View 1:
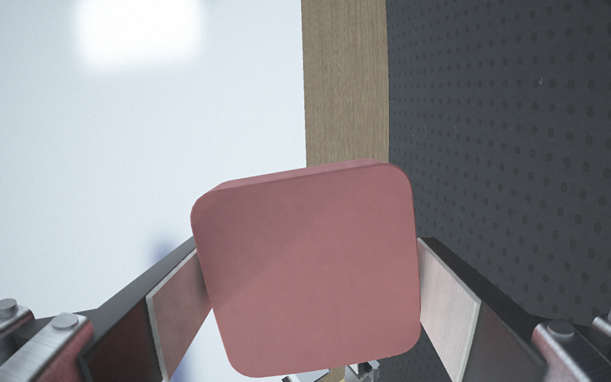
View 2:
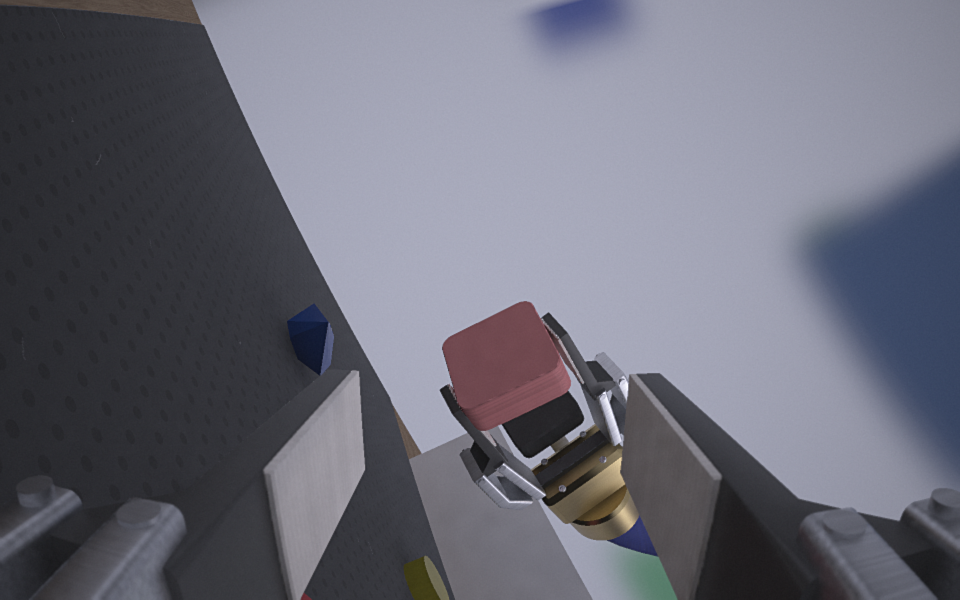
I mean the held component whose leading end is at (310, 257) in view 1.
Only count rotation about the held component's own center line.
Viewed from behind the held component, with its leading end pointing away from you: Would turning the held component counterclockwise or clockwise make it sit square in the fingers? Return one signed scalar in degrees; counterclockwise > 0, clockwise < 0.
-9.6
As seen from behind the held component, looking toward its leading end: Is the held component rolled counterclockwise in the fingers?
yes
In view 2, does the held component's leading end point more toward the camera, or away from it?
toward
